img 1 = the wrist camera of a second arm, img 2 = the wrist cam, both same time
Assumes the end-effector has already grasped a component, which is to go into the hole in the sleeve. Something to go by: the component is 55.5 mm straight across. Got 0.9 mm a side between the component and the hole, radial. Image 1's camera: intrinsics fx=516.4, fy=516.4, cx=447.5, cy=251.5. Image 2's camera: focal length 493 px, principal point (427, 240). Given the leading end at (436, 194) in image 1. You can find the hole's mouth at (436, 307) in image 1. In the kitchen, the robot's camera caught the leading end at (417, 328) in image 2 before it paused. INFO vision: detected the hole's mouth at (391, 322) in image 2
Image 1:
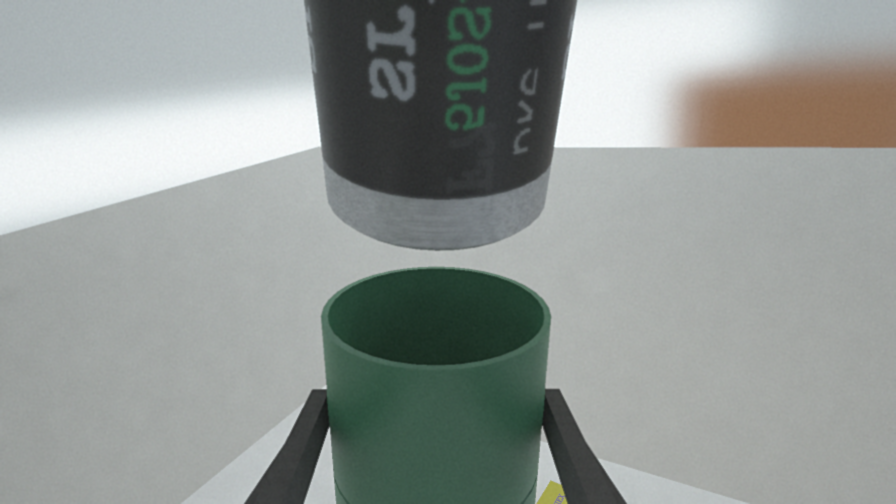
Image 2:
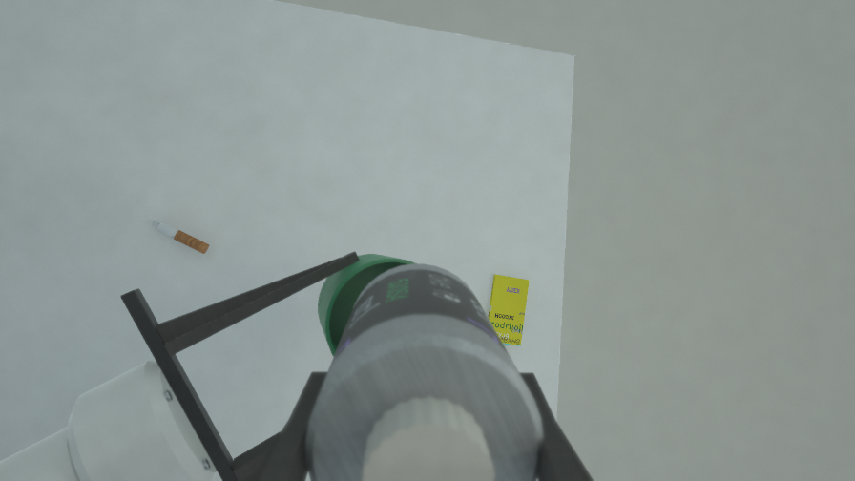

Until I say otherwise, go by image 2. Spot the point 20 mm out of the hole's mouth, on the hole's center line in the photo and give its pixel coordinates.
(400, 330)
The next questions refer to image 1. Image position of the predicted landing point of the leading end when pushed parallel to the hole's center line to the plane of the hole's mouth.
(436, 299)
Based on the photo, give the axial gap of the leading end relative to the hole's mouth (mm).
30 mm
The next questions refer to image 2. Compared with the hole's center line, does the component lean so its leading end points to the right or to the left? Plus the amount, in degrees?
right, 13°
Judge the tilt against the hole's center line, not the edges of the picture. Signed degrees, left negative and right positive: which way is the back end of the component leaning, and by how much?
-13°
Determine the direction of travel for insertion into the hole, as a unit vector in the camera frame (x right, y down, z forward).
[-0.27, -0.01, 0.96]
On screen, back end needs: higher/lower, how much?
Higher, 7°
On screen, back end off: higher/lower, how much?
Lower, 7°
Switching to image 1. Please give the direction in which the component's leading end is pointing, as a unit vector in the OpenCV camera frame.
[-0.03, 0.82, 0.57]
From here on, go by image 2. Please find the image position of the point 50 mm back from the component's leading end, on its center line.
(420, 378)
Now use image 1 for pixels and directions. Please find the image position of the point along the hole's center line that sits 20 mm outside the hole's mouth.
(436, 236)
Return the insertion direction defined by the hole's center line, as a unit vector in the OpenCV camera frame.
[-0.01, 0.94, 0.34]
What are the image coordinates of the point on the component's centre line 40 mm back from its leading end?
(440, 29)
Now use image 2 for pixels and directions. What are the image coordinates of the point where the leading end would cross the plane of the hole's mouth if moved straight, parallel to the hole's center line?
(401, 317)
